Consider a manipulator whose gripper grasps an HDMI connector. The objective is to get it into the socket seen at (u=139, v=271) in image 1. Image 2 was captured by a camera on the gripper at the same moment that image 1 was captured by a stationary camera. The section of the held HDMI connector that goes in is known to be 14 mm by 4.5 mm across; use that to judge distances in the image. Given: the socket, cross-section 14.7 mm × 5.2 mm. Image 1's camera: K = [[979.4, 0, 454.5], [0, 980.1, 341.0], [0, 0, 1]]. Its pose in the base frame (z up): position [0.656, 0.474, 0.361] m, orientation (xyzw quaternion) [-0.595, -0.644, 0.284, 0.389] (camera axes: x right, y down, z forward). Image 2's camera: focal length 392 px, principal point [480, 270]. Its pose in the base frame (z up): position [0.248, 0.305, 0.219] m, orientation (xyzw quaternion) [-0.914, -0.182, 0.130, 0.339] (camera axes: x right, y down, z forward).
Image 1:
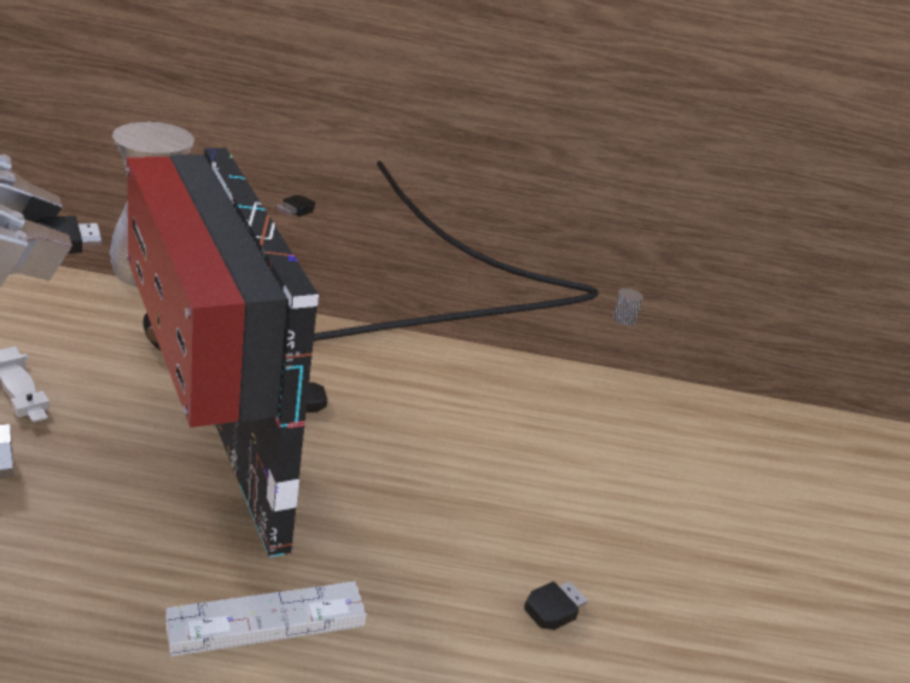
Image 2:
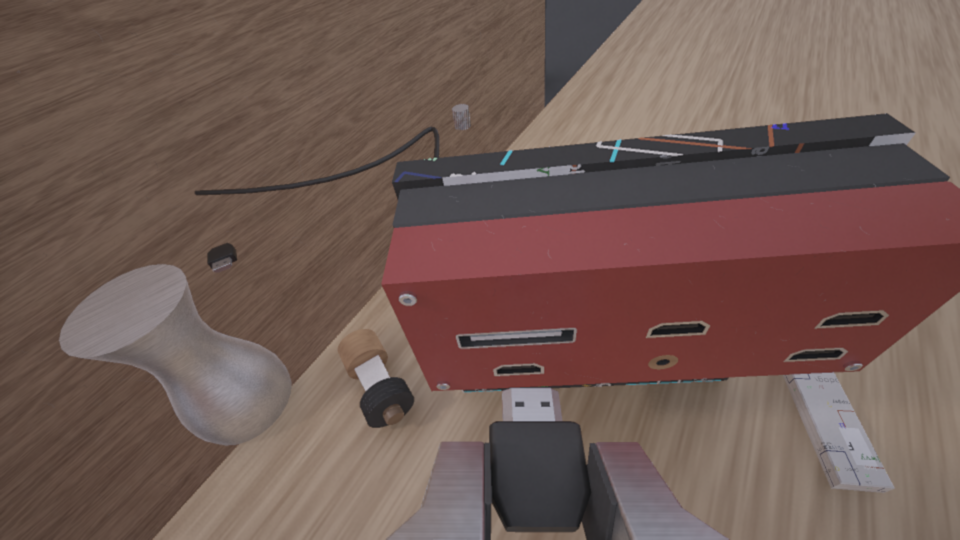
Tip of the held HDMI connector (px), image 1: [99, 233]
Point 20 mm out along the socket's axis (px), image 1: [97, 274]
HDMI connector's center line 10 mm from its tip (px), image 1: [77, 234]
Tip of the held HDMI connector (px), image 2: [530, 391]
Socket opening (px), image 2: [518, 369]
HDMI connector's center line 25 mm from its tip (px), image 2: [539, 505]
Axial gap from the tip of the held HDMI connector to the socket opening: 19.1 mm
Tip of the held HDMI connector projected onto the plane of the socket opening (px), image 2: [524, 327]
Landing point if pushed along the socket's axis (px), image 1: [140, 230]
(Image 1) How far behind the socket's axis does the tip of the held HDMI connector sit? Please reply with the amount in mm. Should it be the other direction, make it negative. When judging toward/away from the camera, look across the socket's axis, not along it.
-14.5
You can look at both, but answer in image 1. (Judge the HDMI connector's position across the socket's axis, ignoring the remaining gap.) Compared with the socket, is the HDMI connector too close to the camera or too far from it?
Too close
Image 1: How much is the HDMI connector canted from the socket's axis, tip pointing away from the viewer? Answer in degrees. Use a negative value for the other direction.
0
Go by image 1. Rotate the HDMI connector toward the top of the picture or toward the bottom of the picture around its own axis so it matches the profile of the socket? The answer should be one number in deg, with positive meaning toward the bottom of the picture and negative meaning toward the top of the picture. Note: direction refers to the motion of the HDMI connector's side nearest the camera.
-7
